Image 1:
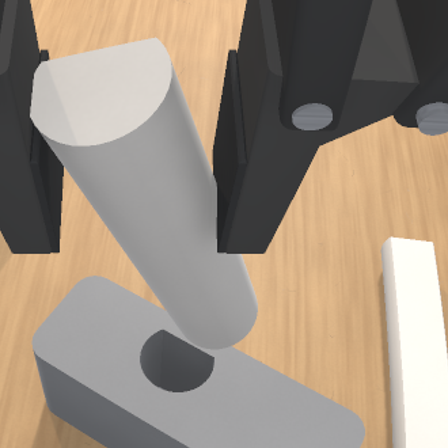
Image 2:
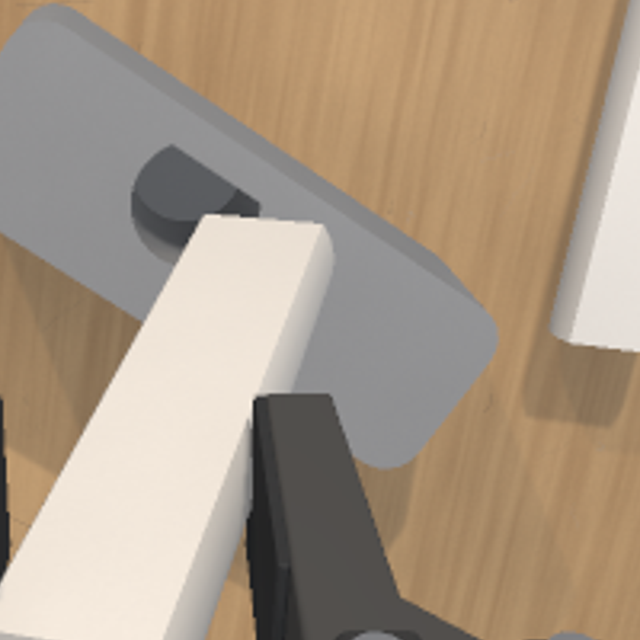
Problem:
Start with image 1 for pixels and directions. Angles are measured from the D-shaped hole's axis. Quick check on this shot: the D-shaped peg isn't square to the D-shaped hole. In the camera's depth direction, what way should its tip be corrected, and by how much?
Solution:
Toward the camera, 15°

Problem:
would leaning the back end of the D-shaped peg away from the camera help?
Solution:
yes

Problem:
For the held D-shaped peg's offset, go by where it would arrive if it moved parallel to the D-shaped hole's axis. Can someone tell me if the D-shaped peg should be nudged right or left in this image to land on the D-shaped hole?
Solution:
It should be nudged left.

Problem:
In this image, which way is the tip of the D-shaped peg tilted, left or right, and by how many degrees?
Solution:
Right, 13 degrees

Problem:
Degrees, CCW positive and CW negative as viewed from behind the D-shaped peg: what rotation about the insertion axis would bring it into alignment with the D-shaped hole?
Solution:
-33°
